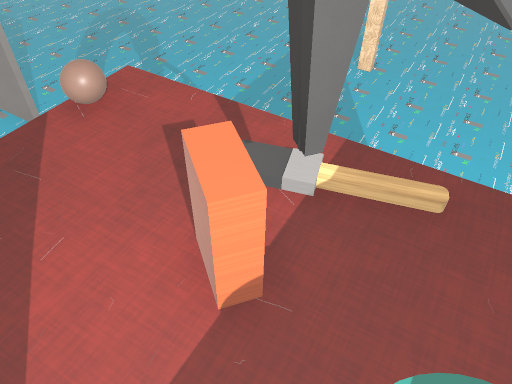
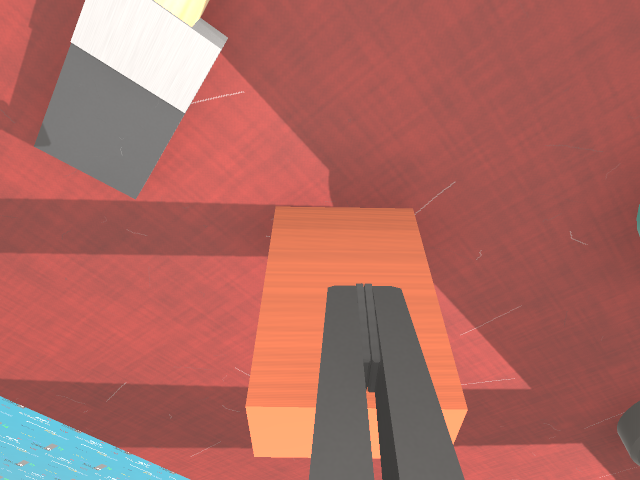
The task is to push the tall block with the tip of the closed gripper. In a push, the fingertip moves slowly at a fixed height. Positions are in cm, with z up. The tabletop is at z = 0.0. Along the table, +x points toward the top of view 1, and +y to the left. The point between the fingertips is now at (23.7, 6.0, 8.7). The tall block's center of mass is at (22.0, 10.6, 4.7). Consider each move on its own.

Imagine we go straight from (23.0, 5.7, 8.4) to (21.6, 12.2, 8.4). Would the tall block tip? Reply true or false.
true

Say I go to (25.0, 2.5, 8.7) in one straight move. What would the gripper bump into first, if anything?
Nothing
